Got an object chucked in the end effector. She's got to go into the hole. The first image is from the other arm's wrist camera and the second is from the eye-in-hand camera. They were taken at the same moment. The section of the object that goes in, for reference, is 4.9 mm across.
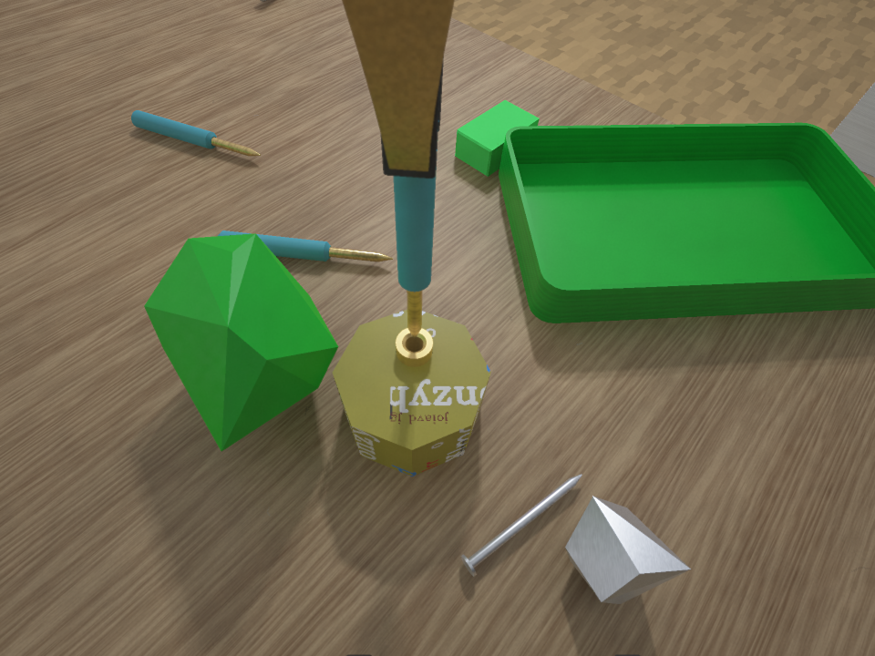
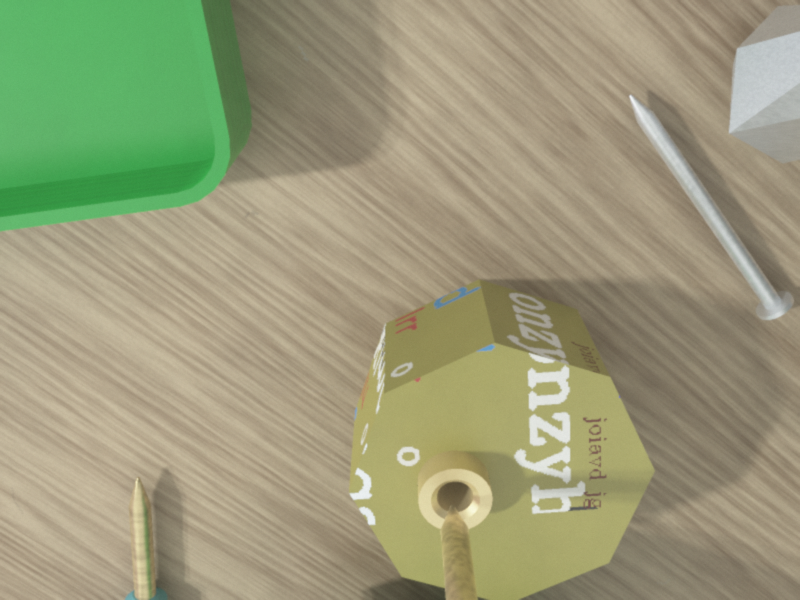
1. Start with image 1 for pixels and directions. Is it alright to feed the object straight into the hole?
Not yet. Shift the object 0.7 mm toward the viewer. Then guide it straight in.
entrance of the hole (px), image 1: [414, 342]
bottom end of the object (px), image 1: [414, 337]
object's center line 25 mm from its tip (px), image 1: [414, 296]
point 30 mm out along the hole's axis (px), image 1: [414, 292]
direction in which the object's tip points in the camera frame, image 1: [-0.04, 0.54, 0.84]
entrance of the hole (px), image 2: [455, 500]
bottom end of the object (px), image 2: [452, 506]
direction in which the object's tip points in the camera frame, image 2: [0.00, -0.37, 0.93]
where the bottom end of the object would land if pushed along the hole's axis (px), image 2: [451, 500]
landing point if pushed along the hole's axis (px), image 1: [414, 340]
